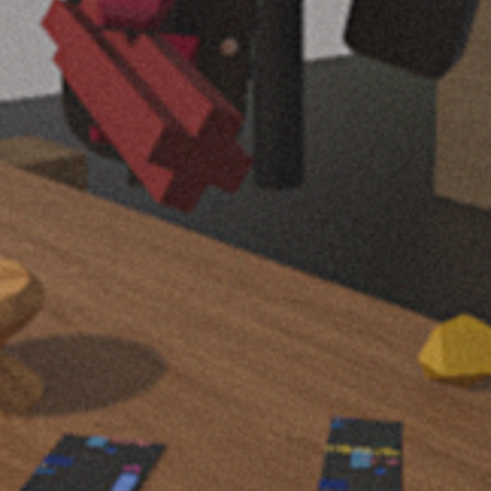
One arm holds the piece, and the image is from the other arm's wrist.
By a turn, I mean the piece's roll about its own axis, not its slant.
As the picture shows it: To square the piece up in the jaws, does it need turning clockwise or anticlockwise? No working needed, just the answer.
anticlockwise

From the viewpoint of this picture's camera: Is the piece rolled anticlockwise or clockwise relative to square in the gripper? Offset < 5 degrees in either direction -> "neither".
clockwise

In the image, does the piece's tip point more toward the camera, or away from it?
toward
